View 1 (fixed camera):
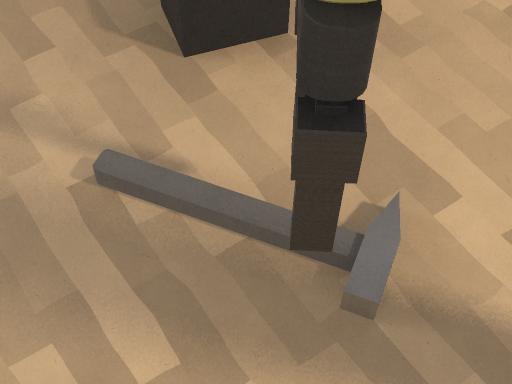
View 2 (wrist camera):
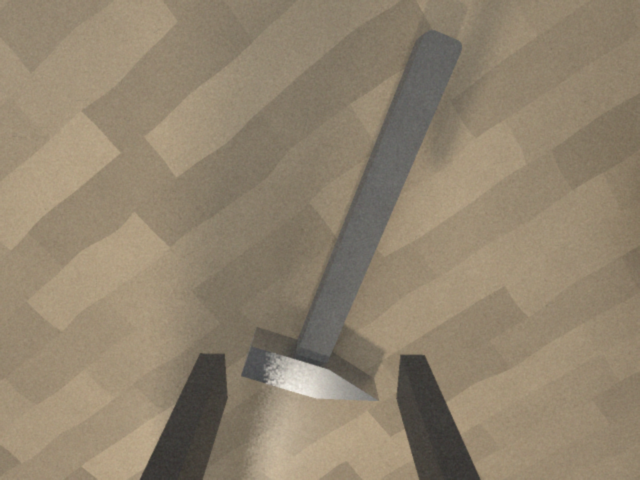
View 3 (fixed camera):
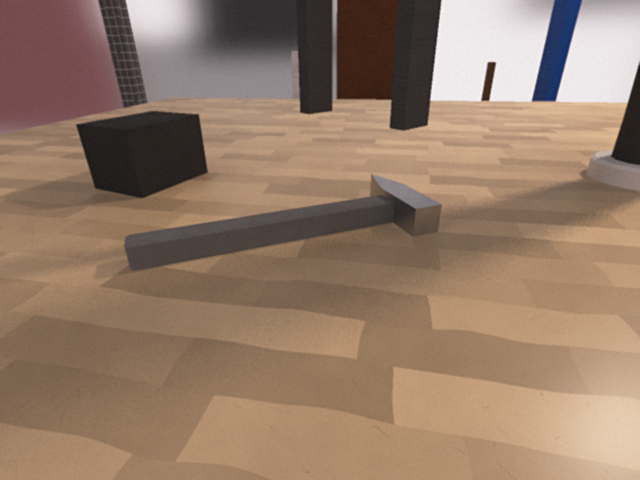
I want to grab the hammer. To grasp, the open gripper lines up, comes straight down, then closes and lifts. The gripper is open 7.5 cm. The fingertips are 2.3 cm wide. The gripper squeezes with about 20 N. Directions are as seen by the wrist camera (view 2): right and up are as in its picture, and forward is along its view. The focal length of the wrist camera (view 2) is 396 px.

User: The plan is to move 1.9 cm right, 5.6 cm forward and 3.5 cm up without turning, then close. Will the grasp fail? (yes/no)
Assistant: yes

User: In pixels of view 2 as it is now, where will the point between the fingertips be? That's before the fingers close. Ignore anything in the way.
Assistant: (346, 282)

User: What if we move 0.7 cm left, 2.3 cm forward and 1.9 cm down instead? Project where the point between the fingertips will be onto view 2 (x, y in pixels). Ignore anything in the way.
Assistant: (299, 399)

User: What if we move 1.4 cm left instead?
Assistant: (280, 376)

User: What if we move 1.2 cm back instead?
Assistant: (312, 385)

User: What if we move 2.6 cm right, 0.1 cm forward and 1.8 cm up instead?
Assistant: (371, 334)
